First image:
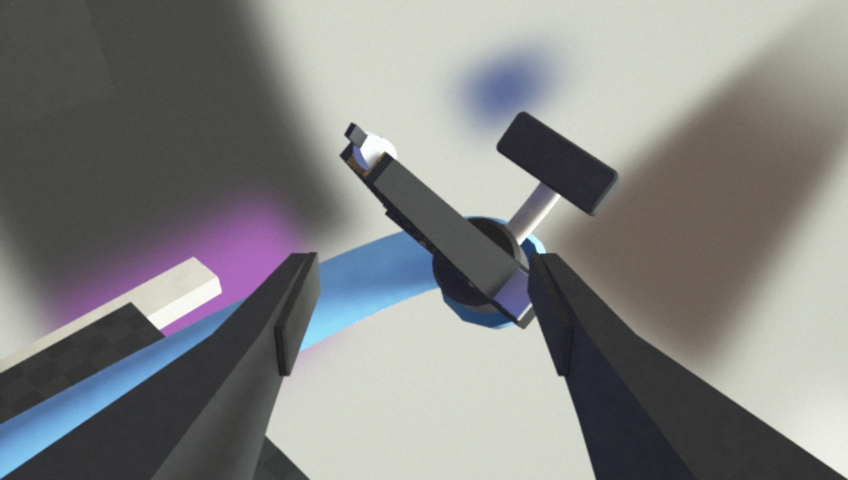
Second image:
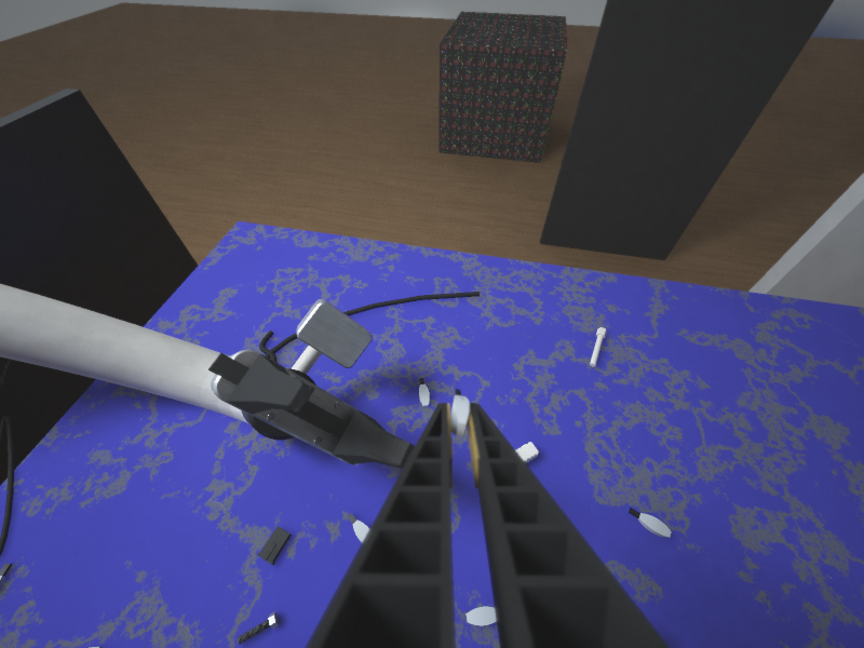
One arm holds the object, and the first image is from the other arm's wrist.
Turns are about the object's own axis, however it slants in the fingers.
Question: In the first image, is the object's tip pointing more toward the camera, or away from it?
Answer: toward
